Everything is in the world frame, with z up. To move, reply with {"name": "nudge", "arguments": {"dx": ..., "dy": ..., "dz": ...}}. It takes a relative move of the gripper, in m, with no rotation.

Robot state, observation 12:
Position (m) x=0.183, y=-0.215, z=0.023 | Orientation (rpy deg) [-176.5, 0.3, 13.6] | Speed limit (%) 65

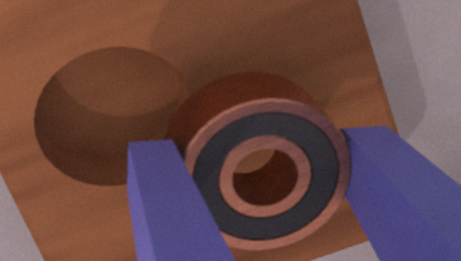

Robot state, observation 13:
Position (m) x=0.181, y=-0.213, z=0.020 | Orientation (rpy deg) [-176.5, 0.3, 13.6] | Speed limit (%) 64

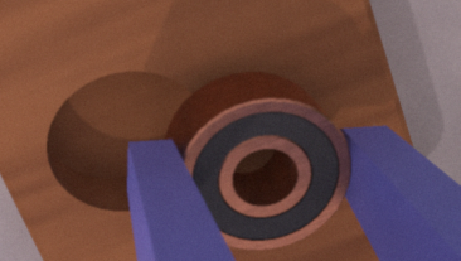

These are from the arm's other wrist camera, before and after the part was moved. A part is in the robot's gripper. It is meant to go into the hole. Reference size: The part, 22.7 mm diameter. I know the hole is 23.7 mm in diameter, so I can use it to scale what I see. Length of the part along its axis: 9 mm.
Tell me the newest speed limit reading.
64%
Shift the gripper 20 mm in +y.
{"name": "nudge", "arguments": {"dx": 0.000, "dy": 0.020, "dz": 0.000}}
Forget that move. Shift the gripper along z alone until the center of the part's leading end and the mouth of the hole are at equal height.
{"name": "nudge", "arguments": {"dx": 0.000, "dy": 0.000, "dz": -0.004}}
